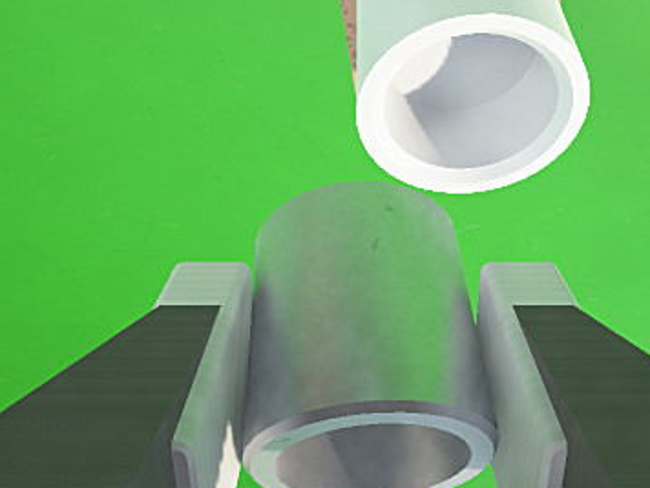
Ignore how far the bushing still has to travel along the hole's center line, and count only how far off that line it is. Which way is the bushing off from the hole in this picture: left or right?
left
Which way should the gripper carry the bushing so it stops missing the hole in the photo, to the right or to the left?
It should carry it to the right.
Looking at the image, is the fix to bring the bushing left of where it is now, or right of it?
The fix is to bring it right.
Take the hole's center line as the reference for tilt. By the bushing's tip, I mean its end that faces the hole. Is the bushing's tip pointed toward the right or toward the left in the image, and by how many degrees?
Toward the left, 4°
